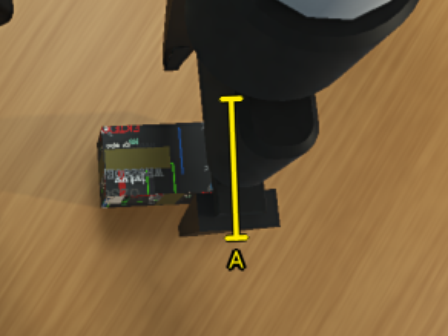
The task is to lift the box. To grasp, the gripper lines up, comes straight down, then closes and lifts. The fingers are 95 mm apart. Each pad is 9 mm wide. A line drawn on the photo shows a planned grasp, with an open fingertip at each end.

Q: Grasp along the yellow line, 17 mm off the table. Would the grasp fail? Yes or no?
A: No
